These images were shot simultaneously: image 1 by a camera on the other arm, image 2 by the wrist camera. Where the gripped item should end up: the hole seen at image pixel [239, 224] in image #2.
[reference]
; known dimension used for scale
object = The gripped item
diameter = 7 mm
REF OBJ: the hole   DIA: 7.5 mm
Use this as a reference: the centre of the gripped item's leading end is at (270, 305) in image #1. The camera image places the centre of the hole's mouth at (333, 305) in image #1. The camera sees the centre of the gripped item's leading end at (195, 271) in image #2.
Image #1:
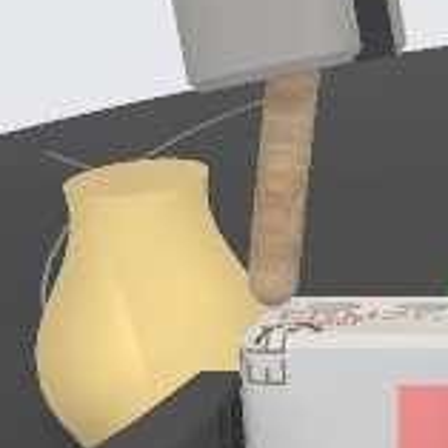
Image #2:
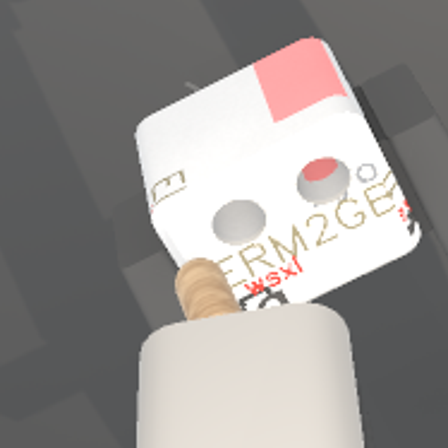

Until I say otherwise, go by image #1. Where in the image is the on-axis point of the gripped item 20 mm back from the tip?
(283, 162)
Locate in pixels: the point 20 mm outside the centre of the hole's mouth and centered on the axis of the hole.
(331, 164)
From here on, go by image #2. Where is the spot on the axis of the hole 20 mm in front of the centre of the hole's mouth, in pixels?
(266, 316)
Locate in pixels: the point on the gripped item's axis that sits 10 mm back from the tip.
(211, 310)
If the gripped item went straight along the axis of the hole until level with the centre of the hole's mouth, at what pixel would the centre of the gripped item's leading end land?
(194, 268)
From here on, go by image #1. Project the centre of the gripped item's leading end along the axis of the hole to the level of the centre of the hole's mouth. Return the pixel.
(271, 310)
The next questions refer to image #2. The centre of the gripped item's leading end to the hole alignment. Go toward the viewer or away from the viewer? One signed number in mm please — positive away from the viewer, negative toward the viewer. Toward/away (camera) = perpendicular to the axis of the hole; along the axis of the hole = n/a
-5.1
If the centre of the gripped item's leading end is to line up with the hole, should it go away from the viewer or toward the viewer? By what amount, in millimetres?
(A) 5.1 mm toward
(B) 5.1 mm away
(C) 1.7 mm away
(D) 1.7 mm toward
A
